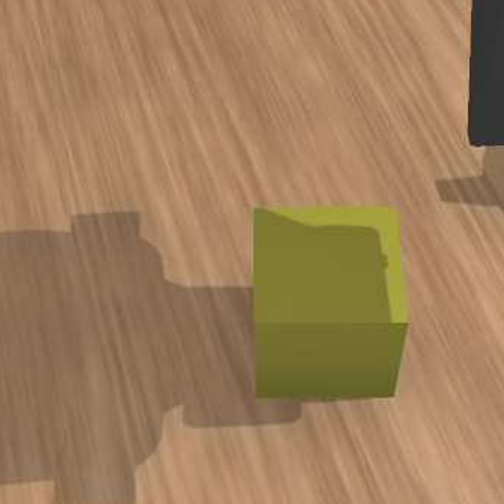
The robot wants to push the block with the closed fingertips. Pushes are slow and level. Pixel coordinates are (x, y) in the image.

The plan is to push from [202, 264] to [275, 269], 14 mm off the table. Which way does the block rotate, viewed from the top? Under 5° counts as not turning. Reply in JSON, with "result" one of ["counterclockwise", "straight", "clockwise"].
{"result": "clockwise"}
